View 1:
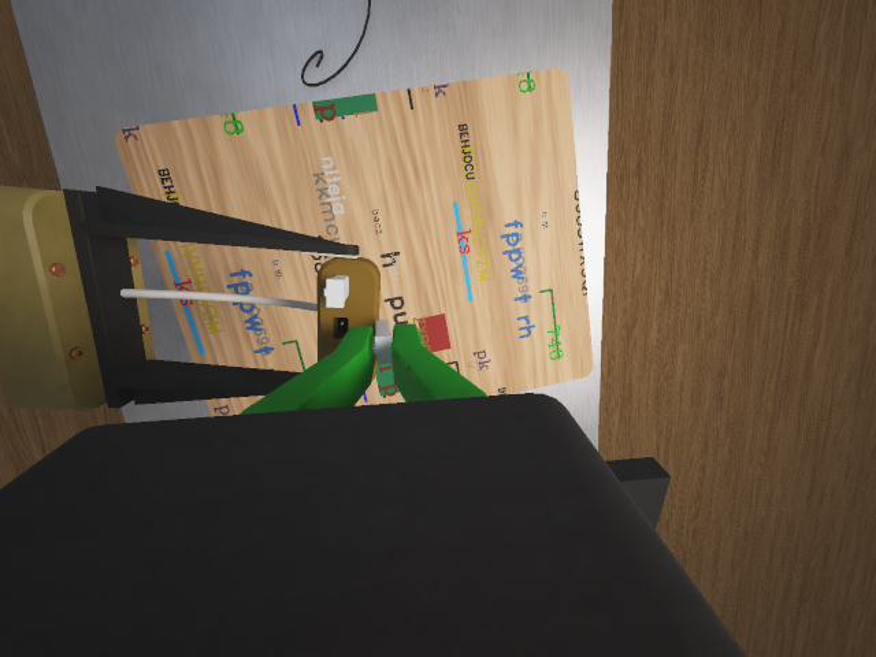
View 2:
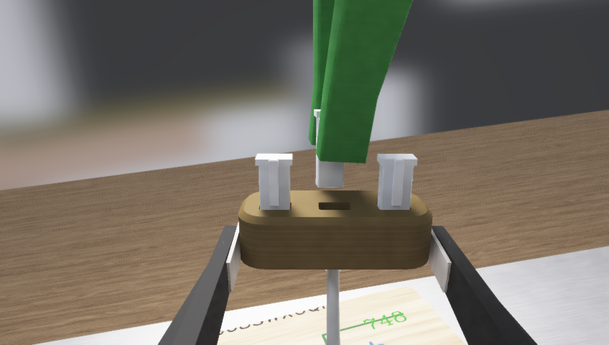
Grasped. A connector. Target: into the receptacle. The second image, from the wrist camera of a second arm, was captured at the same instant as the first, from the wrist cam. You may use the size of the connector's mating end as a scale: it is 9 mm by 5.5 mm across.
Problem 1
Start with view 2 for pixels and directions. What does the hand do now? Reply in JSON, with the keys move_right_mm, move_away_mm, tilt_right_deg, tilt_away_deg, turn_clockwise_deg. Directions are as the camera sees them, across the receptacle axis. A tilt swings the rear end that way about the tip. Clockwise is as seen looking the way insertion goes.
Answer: {"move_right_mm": 1.7, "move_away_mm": -17.7, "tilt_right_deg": 0, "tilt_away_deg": -3, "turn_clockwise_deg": 7}
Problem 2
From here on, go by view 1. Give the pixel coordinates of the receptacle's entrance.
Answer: (340, 328)
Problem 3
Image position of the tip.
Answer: (382, 329)
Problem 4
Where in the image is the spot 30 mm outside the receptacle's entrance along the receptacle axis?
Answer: (328, 353)
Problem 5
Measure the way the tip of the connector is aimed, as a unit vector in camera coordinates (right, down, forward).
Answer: [-0.18, -0.29, 0.94]
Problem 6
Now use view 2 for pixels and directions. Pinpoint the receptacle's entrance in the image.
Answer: (334, 205)
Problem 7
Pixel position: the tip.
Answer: (329, 185)
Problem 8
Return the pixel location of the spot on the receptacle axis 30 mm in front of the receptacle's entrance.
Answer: (336, 107)
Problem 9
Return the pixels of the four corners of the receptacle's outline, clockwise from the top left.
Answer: (318, 202), (349, 202), (351, 209), (318, 209)
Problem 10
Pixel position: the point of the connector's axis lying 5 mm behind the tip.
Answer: (329, 171)
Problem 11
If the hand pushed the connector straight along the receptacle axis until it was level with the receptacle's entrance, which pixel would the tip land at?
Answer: (329, 186)
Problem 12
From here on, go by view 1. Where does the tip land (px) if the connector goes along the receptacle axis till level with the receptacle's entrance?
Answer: (382, 329)
